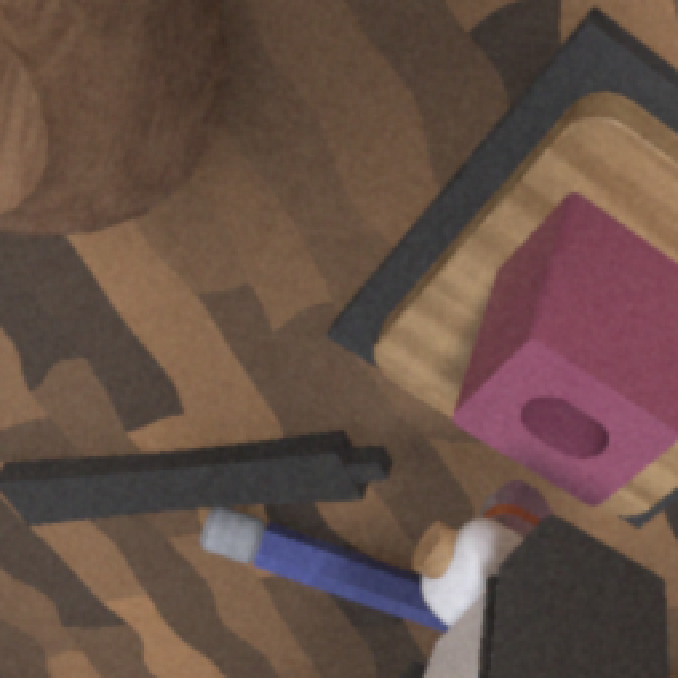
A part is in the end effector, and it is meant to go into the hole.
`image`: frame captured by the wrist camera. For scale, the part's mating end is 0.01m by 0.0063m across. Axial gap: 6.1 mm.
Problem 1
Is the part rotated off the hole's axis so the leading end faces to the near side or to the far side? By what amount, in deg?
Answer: 13° to the far side

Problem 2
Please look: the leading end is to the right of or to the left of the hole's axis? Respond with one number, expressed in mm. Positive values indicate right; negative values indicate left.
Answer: -2.9

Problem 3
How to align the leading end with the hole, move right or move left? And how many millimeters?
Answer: 2.9 mm right

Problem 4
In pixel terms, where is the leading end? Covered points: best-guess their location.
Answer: (522,494)

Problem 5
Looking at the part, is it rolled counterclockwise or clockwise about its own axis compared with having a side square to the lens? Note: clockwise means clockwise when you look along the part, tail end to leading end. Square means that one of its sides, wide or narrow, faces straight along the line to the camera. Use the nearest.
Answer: clockwise

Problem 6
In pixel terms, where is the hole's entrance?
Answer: (564,428)

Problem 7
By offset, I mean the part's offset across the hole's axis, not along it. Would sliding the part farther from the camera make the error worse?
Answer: Yes

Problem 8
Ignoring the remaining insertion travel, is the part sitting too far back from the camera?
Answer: Yes.

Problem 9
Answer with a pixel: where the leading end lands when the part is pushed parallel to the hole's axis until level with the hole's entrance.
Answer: (532,457)

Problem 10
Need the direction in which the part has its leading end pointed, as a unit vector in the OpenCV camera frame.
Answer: [0.00, -0.67, 0.74]

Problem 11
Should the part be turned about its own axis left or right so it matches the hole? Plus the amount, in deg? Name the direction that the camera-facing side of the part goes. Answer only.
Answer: 0°

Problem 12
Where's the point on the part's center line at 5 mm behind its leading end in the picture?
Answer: (521,519)

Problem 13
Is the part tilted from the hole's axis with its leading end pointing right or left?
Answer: left

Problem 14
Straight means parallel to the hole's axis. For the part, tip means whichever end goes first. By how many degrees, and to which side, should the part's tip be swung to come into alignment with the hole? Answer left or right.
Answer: 7 degrees, right

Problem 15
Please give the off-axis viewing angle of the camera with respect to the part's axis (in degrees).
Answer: 37
